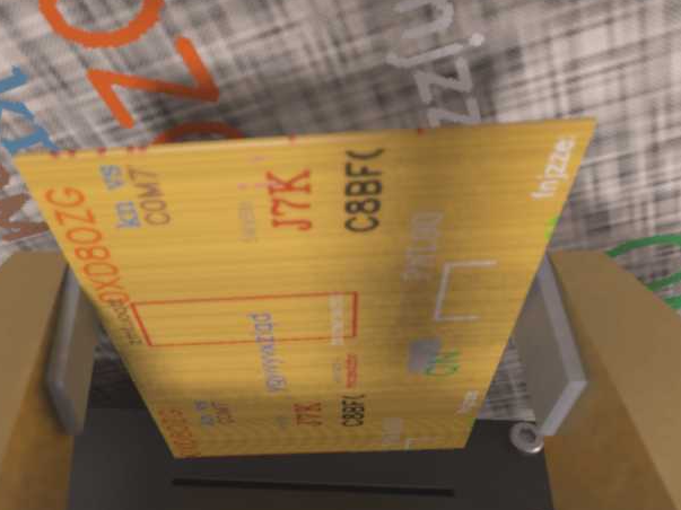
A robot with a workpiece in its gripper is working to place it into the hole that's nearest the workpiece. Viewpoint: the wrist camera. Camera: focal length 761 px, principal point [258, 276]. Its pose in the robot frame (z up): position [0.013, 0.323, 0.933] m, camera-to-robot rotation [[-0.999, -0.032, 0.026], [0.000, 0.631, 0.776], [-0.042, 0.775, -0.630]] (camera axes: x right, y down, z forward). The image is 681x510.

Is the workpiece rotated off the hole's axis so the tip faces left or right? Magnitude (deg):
Right, 3.8°
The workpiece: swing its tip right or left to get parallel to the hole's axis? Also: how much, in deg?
Left, 3.8°
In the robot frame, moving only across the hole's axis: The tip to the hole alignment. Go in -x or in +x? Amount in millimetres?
+x, 0.5 mm
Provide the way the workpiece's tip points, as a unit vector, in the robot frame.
[-0.08, 0.99, -0.12]
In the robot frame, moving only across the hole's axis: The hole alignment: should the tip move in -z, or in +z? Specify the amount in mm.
+z, 3.3 mm
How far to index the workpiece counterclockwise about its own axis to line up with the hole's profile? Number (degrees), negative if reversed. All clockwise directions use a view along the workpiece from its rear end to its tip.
-2.4
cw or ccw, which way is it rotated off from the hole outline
ccw
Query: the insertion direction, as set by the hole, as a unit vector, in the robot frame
[0.00, 1.00, 0.00]
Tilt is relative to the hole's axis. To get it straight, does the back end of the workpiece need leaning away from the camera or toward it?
Away from the camera
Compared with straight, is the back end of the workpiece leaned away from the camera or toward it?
Toward the camera
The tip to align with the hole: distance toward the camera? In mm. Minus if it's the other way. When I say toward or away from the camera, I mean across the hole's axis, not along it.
3.3
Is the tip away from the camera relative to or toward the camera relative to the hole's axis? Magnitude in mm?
Away, 3.3 mm
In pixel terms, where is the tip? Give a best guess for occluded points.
[317, 450]
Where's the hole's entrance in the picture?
[312, 486]
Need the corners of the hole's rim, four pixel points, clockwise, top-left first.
[177, 477], [447, 488], [448, 495], [176, 484]
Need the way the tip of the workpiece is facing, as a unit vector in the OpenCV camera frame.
[0.09, 0.53, 0.84]
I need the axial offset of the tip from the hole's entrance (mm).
8.5 mm
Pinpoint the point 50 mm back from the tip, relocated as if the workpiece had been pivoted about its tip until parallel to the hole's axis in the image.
[339, 285]
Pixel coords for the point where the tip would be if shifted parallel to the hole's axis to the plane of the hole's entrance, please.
[314, 470]
